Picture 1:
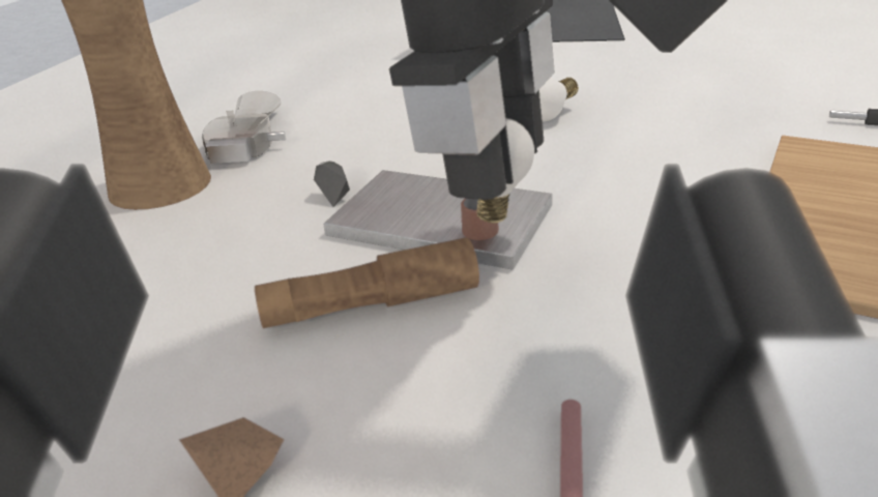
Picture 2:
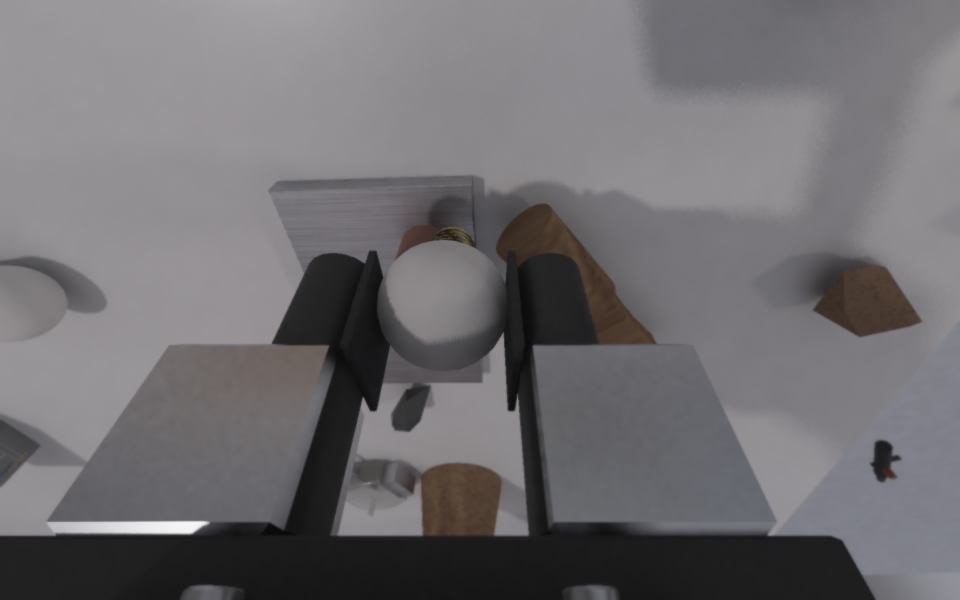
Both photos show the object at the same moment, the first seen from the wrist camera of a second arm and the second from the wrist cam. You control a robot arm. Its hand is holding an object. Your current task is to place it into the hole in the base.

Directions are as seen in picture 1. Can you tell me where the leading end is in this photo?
(491, 215)

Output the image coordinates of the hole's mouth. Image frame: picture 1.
(479, 202)

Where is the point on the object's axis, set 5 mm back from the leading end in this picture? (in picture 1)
(493, 204)

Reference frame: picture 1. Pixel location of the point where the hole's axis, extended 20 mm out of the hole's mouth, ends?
(477, 157)

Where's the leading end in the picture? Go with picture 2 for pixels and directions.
(452, 247)

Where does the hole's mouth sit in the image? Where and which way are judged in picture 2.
(420, 273)

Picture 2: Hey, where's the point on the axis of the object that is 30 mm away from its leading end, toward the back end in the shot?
(442, 314)

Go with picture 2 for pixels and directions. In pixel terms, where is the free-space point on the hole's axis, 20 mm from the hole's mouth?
(408, 324)

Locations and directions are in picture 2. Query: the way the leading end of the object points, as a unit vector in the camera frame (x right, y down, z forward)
[0.00, -0.54, 0.84]

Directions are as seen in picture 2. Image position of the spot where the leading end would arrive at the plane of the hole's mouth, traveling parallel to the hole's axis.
(452, 245)

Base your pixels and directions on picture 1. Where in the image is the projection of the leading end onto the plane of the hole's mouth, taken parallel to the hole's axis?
(491, 217)

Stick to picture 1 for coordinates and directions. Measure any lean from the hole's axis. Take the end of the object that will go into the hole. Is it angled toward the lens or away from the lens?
Away from the lens

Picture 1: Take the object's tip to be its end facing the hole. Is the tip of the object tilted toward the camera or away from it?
away

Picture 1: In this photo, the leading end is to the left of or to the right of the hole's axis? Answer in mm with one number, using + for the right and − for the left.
4.7

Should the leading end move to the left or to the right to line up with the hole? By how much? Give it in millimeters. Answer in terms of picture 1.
left, 4.7 mm

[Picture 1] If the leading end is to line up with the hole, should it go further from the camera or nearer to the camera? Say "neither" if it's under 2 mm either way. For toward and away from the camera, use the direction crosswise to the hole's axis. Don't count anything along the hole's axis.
further

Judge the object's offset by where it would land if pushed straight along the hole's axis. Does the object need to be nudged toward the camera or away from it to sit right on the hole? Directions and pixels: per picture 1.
Away from it
